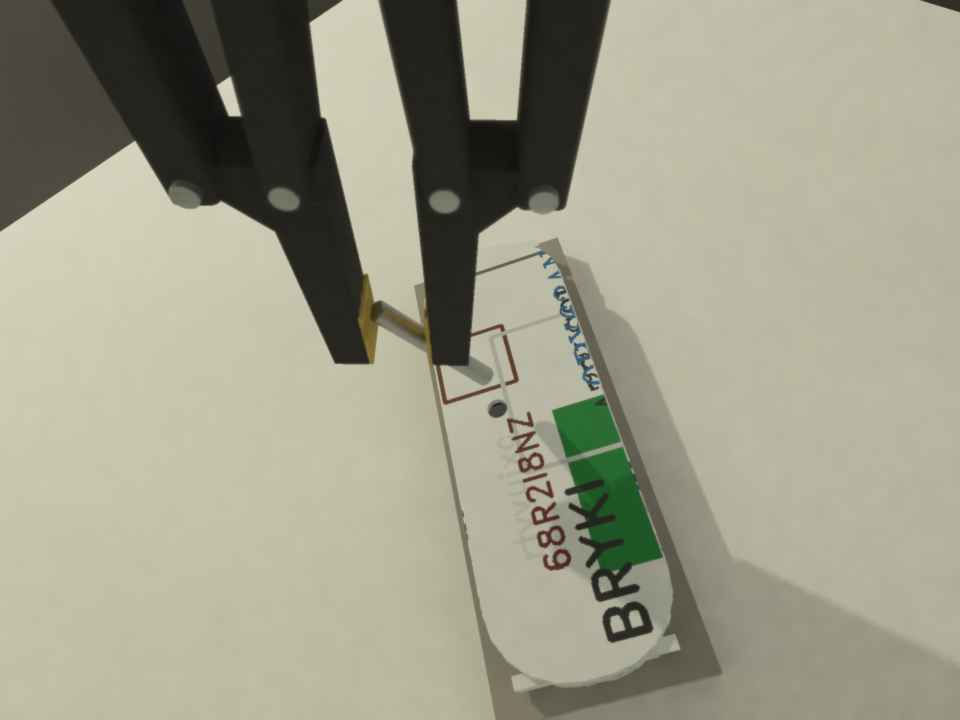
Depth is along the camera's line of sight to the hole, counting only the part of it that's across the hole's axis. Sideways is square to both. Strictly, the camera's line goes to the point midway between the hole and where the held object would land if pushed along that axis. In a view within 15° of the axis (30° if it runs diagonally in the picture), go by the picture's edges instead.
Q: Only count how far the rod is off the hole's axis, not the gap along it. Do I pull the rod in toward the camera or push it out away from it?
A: Pull it in toward the camera, 3 mm.

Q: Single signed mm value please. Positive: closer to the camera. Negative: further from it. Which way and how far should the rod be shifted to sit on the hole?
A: 3

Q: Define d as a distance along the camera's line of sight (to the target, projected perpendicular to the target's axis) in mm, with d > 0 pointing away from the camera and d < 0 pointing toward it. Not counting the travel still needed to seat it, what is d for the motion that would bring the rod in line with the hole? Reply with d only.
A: -3

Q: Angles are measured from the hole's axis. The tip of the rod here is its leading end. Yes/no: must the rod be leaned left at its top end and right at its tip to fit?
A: no

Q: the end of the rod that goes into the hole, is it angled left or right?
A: right

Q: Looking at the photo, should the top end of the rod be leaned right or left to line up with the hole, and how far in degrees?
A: Right, 22°

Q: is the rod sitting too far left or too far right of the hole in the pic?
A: too far right

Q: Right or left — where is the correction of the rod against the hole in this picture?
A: Left
